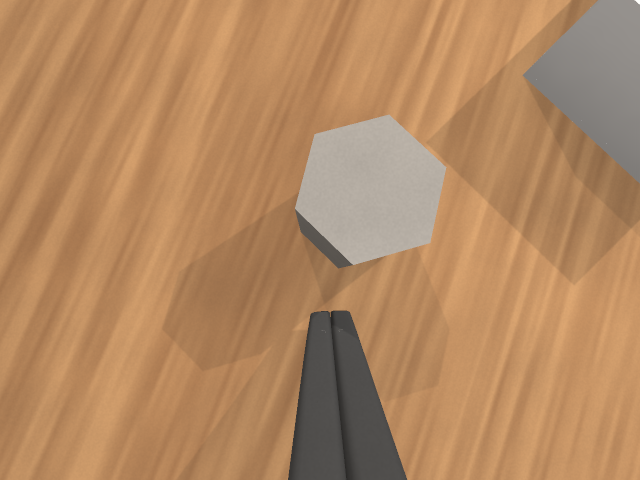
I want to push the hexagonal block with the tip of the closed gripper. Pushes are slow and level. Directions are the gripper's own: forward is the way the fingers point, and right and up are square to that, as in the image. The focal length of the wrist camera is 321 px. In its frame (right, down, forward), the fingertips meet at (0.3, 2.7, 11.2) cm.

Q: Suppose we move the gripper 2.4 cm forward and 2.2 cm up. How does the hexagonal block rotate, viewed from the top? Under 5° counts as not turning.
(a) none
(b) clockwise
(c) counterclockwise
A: b

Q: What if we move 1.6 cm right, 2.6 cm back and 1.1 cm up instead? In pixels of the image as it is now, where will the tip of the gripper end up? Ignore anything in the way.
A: (399, 372)
